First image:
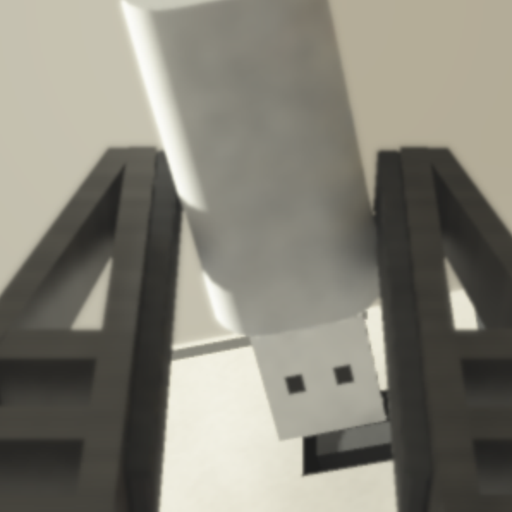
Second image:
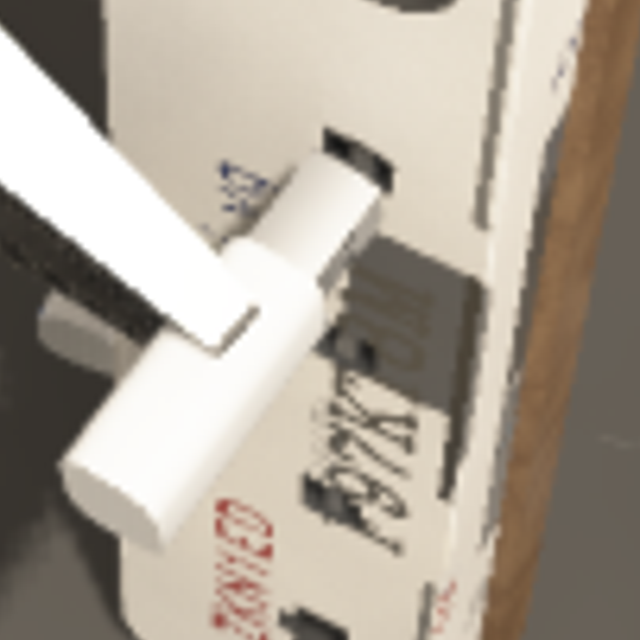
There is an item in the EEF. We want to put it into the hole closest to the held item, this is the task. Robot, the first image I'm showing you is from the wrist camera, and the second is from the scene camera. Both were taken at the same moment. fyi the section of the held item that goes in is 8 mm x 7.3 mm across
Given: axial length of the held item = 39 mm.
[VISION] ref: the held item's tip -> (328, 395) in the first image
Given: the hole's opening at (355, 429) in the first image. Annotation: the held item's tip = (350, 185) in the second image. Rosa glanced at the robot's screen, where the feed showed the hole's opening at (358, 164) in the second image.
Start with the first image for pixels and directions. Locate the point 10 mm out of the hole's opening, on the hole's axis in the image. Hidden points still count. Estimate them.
(323, 327)
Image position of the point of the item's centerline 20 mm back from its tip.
(276, 193)
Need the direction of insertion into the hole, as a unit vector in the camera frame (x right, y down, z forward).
[0.26, 0.89, 0.39]
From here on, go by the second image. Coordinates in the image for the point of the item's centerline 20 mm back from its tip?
(230, 347)
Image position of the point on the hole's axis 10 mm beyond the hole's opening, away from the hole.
(309, 246)
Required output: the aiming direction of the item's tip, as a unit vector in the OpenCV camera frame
[0.55, -0.72, 0.42]
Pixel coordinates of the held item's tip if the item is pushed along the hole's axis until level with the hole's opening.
(365, 160)
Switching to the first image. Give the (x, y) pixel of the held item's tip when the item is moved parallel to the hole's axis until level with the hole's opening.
(337, 425)
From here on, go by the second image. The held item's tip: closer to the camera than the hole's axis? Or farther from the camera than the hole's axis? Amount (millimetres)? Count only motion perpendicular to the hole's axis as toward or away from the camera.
1 mm closer
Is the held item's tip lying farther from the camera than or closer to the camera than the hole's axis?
Closer
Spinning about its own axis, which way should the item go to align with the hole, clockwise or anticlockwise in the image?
It should go clockwise.
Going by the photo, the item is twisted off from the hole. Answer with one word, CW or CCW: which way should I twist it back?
CW
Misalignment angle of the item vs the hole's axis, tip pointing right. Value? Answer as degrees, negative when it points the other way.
5
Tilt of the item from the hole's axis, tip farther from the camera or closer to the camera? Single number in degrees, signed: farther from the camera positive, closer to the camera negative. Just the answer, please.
-5
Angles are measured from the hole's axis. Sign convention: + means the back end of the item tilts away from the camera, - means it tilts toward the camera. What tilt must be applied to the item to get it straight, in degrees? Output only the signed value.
-5
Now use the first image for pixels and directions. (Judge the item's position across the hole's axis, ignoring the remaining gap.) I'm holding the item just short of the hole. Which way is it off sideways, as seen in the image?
Left.
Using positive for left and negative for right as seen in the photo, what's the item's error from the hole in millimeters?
+1 mm
